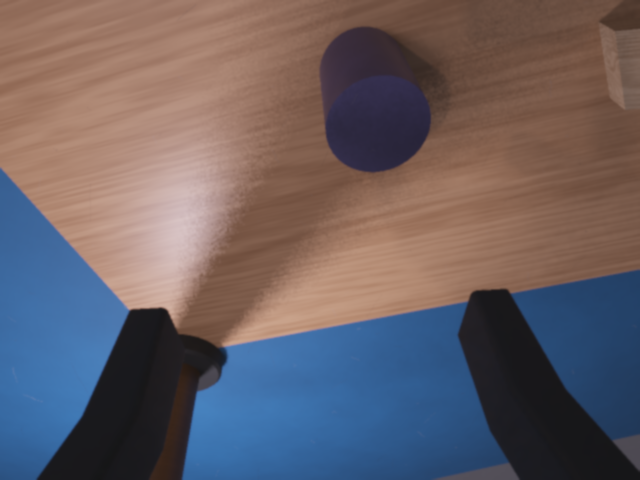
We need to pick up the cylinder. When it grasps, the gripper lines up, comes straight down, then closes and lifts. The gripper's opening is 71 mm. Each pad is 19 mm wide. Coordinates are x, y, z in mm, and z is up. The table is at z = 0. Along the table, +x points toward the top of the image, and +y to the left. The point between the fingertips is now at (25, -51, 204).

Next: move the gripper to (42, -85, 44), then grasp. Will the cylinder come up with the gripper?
No.

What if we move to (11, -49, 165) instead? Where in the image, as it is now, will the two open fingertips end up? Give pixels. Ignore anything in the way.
(205, 257) and (417, 246)

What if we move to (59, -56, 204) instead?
(163, 223) and (531, 203)

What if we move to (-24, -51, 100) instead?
(241, 216) and (382, 209)

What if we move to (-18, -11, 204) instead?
(79, 416) and (307, 403)

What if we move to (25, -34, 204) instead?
(109, 333) and (397, 317)

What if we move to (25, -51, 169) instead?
(200, 237) and (431, 225)
